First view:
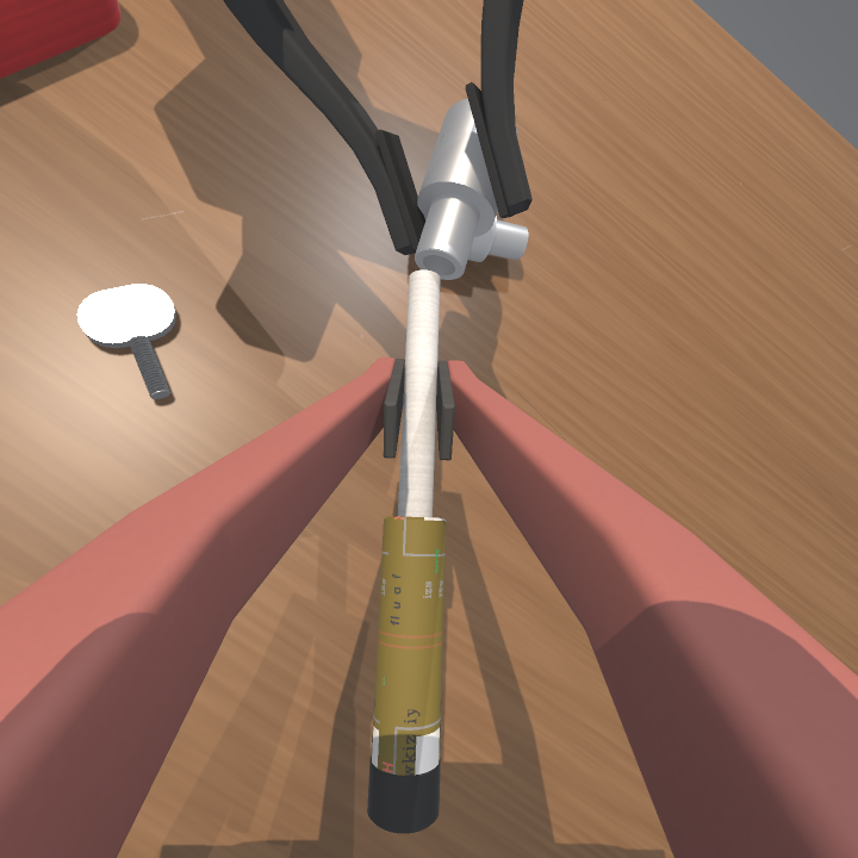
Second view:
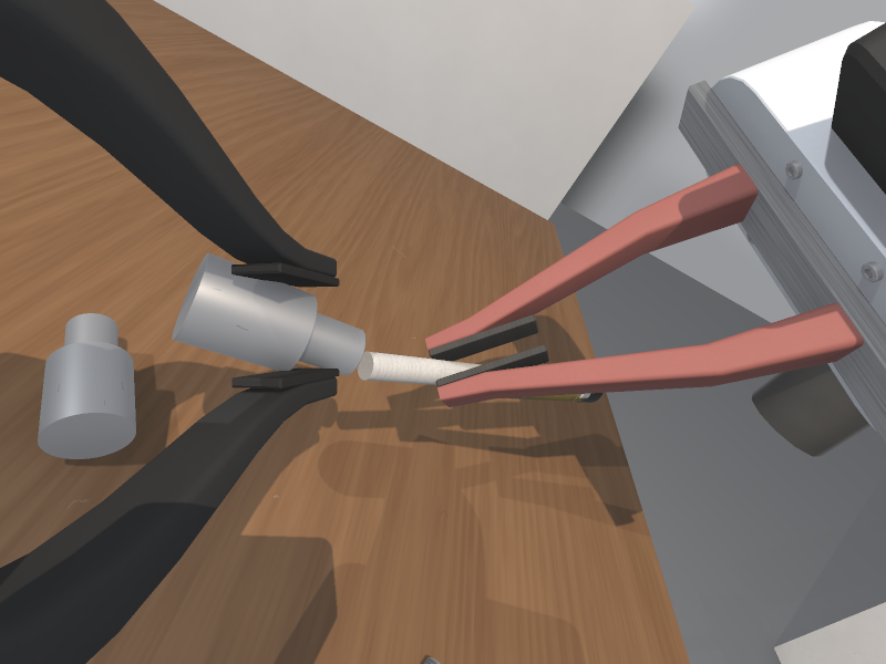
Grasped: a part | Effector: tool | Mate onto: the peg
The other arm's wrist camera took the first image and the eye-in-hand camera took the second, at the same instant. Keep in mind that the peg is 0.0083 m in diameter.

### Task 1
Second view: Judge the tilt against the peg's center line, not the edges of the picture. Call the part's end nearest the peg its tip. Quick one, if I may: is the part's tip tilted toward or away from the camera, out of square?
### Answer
Toward

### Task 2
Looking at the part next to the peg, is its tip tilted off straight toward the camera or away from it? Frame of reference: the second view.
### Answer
Its tip is tilted off toward the camera.

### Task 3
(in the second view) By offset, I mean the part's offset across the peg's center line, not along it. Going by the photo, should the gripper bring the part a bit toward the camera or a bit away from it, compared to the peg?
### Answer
A bit toward the camera, 1.2 mm.

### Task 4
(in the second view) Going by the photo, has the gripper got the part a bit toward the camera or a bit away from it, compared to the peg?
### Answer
A bit away from the camera, 1.2 mm.
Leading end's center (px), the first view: (438, 265)
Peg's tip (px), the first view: (424, 278)
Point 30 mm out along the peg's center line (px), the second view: (260, 356)
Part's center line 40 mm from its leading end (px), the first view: (477, 142)
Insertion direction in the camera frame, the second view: [0.73, 0.13, 0.67]
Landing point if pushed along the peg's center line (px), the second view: (364, 353)
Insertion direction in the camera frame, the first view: [-0.04, 0.98, -0.20]
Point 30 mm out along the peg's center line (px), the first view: (428, 178)

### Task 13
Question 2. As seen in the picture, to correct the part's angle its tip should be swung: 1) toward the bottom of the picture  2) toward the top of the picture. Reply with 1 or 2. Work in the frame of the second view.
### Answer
2

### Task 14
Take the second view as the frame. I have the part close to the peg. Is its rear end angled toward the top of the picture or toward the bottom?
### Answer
Top
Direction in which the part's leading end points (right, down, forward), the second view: [0.77, 0.33, 0.54]
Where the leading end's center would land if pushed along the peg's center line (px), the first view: (438, 277)
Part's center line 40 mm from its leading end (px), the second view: (204, 300)

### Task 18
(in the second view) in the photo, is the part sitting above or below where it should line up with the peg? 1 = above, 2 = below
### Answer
1
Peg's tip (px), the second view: (365, 365)
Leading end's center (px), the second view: (353, 352)

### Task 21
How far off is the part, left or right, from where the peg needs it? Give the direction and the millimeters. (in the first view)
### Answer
3.6 mm right
